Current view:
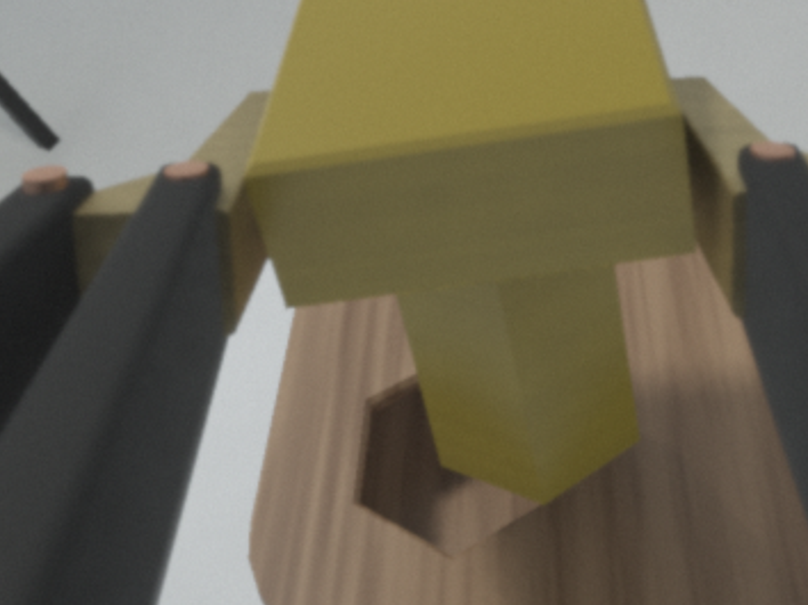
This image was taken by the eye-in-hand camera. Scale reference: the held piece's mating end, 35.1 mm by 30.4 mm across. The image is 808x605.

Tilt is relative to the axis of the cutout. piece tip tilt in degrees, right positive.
4

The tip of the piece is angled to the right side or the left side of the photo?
It is angled to the right side.

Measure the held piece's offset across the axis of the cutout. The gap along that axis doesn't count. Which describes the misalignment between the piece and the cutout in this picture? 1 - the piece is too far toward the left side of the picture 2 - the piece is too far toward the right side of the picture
2

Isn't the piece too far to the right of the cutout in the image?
Yes

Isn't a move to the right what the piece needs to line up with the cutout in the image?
No

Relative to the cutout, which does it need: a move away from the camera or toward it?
away

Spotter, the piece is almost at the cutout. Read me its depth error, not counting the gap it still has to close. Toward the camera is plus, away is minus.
+2.5 mm

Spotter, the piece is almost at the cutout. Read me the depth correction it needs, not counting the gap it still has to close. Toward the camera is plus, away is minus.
-2.5 mm

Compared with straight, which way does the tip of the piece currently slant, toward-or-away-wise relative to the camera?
Toward the camera

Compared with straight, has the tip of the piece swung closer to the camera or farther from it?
closer

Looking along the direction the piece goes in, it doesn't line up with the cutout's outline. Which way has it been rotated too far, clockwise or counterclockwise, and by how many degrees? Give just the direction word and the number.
counterclockwise 2
